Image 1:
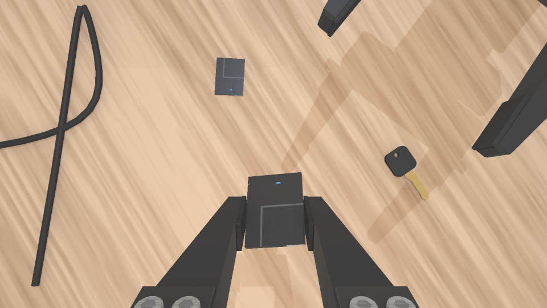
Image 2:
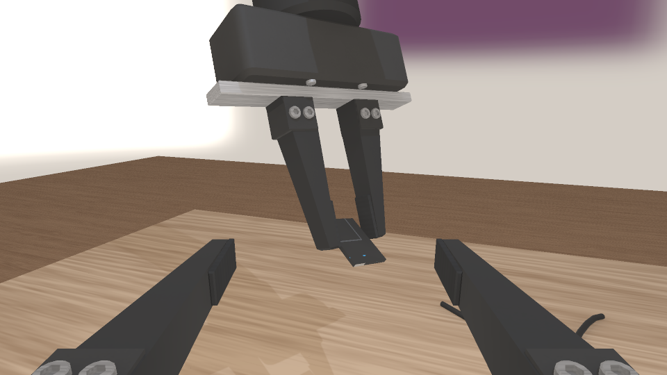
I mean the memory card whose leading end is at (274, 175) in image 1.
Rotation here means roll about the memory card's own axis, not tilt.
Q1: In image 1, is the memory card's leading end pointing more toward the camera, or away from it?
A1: Away
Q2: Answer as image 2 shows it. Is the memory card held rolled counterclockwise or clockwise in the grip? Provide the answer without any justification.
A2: Clockwise
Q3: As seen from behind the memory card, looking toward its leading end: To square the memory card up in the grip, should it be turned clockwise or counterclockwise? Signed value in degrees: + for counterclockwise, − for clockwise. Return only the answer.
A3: -10
